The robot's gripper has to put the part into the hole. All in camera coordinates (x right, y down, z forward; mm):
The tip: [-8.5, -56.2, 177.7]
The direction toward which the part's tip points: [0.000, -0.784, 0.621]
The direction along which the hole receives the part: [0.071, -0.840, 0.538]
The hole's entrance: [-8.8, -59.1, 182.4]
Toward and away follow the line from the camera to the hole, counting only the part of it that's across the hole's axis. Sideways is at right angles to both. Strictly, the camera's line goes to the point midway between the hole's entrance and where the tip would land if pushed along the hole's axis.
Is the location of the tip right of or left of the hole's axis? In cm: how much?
0.0 cm
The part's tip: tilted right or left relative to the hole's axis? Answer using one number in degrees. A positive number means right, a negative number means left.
-3
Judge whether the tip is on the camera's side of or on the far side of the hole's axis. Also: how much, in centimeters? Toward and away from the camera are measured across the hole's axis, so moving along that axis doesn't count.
0.2 cm to the camera's side
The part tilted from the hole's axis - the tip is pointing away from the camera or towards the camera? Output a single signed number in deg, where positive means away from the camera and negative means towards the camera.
6
